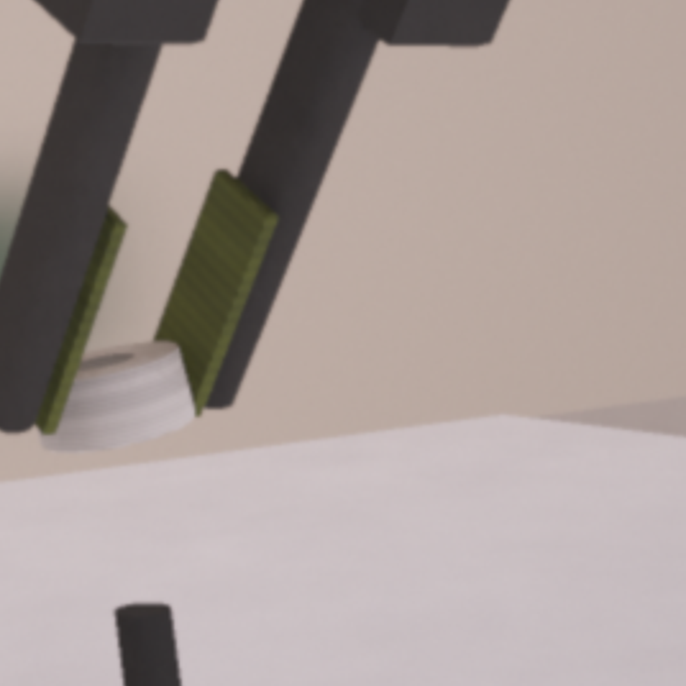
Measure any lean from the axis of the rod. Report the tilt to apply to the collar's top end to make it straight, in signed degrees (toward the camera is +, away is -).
-5°
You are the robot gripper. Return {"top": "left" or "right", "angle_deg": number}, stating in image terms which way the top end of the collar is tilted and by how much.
{"top": "left", "angle_deg": 7}
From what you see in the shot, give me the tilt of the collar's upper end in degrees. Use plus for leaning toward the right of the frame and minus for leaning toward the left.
-7°
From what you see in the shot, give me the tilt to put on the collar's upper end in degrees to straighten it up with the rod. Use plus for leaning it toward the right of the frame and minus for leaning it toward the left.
7°
